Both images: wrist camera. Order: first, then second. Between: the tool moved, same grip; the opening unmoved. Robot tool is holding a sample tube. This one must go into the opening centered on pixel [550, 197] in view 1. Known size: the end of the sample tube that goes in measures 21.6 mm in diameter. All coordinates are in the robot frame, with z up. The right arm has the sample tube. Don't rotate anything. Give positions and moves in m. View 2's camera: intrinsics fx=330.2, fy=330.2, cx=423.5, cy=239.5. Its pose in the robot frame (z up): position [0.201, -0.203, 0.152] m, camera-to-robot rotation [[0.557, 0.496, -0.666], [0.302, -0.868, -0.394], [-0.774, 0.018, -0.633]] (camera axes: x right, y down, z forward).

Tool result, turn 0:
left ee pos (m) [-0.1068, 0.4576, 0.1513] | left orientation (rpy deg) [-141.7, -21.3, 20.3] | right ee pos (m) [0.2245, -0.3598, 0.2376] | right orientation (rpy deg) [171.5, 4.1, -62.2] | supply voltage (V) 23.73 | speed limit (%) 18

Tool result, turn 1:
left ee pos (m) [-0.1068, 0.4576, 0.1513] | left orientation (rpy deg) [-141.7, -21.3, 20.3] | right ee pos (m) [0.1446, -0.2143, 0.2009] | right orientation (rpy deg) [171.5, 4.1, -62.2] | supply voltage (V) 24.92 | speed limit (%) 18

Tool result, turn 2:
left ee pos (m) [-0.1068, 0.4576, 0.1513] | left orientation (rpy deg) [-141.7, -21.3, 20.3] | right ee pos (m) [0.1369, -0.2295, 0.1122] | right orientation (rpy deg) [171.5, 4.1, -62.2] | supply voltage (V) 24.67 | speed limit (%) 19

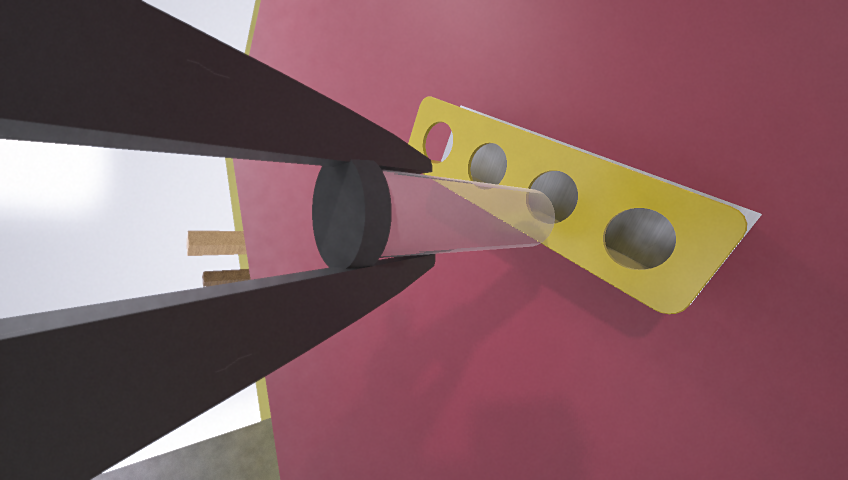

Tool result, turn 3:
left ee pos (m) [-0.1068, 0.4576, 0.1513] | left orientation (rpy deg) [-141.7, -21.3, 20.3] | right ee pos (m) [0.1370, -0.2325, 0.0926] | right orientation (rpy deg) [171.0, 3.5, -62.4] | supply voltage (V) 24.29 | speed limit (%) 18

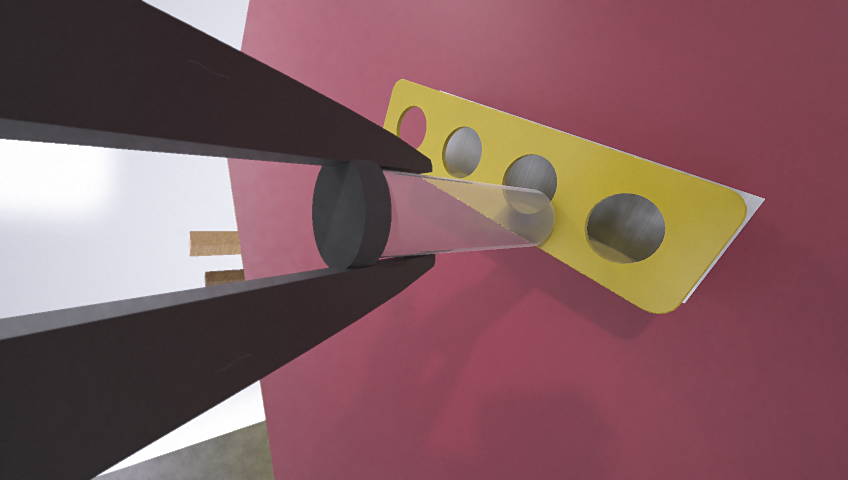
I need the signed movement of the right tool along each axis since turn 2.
[0.0001, -0.0030, -0.0196]
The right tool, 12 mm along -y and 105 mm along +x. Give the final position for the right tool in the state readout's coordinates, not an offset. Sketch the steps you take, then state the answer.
Now at [0.1370, -0.2325, 0.0926]
Move by [0.1050, -0.0120, 0.0000]
x: 0.1370 + 0.1050 = 0.2420
y: -0.2325 - 0.0120 = -0.2445
z: 0.0926 + 0.0000 = 0.0926
So: [0.2420, -0.2445, 0.0926]
